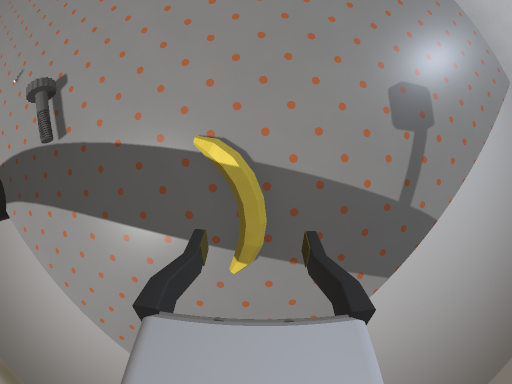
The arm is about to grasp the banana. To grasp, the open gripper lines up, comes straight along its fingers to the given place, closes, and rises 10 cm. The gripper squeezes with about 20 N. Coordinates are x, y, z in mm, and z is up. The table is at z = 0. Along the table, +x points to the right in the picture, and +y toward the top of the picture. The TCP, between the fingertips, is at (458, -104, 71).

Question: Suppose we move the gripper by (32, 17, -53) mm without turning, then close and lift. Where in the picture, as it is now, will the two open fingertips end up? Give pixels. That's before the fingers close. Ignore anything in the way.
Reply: (249, 205) and (324, 206)

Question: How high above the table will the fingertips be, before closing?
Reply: 18 mm

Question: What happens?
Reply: A finger hits the banana on the way in.
